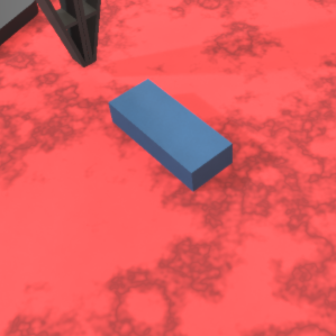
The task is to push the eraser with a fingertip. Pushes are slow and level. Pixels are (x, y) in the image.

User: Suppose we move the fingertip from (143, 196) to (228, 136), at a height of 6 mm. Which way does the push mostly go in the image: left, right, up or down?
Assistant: right

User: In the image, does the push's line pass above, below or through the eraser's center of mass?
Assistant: Below it

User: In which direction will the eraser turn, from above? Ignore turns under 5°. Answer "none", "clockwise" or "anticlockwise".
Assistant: anticlockwise
